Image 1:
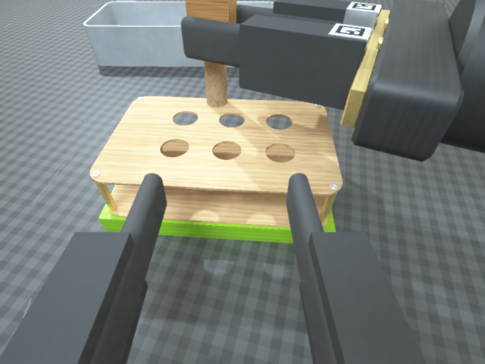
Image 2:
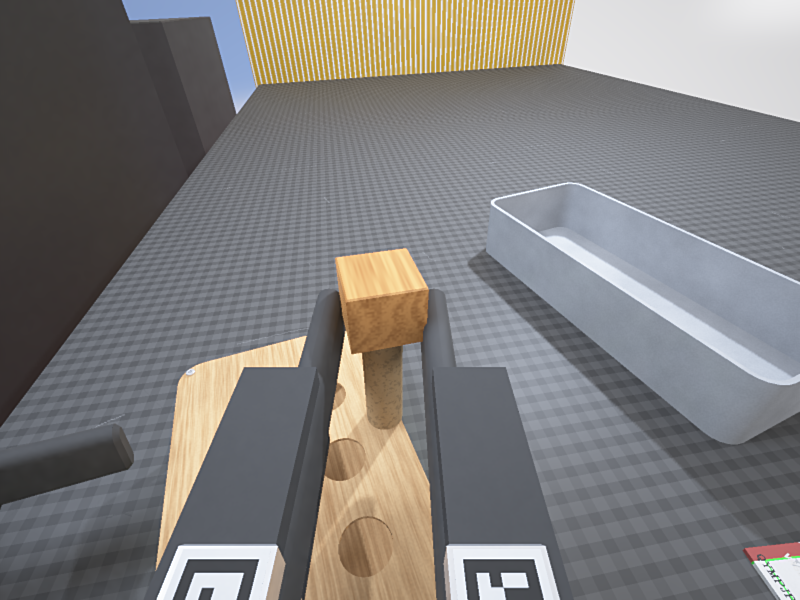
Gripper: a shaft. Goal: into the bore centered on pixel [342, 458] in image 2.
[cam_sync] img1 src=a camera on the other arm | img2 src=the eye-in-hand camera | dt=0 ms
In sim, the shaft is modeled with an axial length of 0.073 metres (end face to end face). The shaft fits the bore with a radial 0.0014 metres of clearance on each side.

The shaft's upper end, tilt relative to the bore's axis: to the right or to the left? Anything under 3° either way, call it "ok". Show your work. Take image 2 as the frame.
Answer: Lower end at (384, 414)
50 mm back along its center line: (381, 327)
If it were straight, that would be at (375, 327)
The difference has a component of 5.3 px to the right
At about 2.83 px/mm, that's 5.3 / 2.83 = 1.9 mm
Its upper end leans asin(1.9 / 50) = 2° that way, so its lower end points to the left
Final answer: ok

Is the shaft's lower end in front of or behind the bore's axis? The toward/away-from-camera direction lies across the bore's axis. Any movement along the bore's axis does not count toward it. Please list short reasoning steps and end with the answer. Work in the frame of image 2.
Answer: Image 2: lower end at (384, 414), bore at (342, 458)
Image 1: lower end at (217, 102), bore at (231, 119)
Let g be the gap along the axis, d the offset away from image 2's camera, and s the offset to the right in image 2
s ≈ 19.7 mm
In image 2 it looks 11.9 mm out along the axis: 0.53 g + 0.84 d - 0.1 s = 11.9
In image 1 it looks 13.3 mm out along the axis: 0.83 g + 0.14 d + 0.54 s = 13.3
Solving: g = 0.5 mm, d = 16.2 mm
Final answer: Behind

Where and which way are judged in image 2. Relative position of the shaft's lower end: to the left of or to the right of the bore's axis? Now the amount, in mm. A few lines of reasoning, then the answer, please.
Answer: Lower end at (384, 414), bore at (342, 458)
Gap along the axis ≈ 0.4 mm
Pushed straight in, it lands at (384, 414)
Its miss has a component of 48.4 px to the right
Scale that way ≈ 2.45 px/mm
Offset = 48.4 / 2.45 = 19.8 mm
Final answer: 19.8 mm right

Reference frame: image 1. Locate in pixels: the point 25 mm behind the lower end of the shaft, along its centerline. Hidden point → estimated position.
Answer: (215, 69)

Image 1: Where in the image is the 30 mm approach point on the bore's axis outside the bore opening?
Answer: (230, 79)

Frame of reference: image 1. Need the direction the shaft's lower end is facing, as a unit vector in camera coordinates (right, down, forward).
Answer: [-0.01, 0.72, 0.69]

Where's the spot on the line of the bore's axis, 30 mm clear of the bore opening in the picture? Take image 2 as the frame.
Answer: (331, 411)

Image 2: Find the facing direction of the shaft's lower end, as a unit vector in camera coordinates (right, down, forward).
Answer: [0.00, 0.79, 0.61]

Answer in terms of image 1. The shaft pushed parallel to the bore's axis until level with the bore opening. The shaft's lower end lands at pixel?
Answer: (217, 102)
